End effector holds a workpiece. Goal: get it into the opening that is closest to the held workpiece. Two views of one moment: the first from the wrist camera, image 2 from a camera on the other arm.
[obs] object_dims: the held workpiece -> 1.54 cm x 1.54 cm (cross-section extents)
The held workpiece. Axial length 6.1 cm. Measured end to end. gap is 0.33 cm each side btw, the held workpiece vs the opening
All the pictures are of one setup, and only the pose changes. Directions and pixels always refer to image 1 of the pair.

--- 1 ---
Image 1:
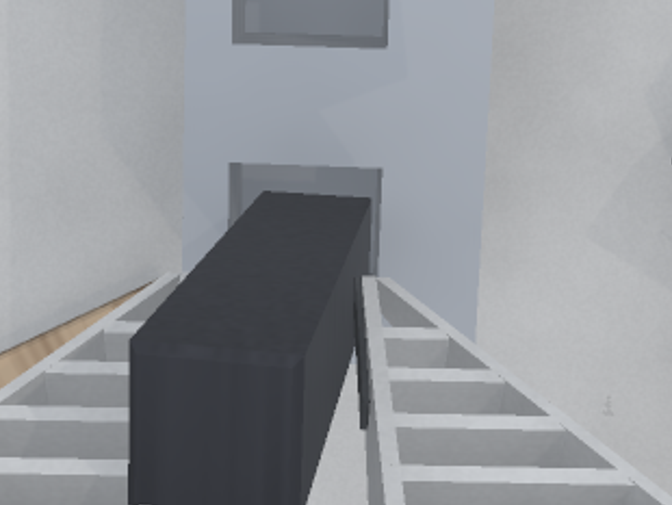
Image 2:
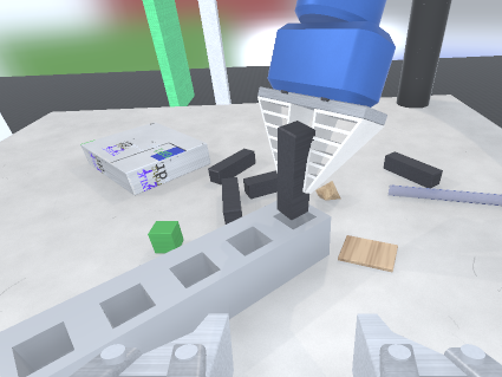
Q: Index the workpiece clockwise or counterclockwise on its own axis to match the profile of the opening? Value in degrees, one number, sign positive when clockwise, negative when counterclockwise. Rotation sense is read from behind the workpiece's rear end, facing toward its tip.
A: 0

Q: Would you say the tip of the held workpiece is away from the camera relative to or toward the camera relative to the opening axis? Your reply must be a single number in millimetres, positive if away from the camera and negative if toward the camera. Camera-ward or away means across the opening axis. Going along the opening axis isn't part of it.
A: -0.3
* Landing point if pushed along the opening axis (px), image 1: [317, 239]

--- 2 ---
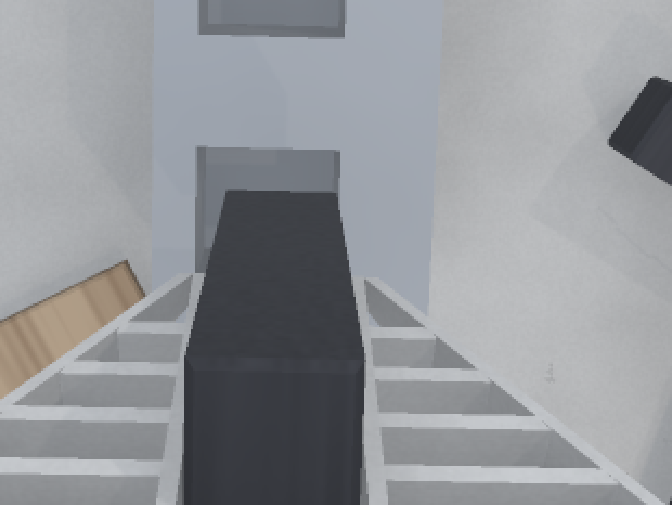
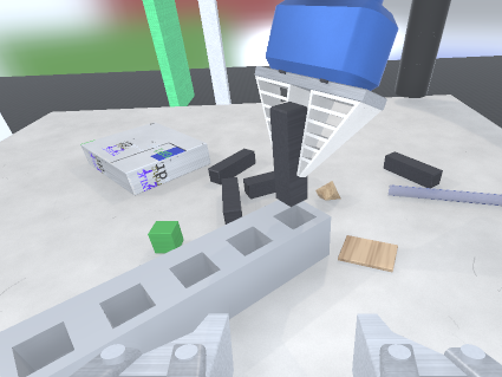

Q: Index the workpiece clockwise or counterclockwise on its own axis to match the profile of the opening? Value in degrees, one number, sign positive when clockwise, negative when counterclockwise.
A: 0

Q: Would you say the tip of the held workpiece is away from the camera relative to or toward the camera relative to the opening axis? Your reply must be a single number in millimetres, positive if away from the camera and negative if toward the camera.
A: -0.1

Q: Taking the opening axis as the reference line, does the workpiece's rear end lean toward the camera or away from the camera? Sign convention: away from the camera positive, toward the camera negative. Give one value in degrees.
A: 0
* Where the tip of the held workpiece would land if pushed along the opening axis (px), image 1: [280, 218]
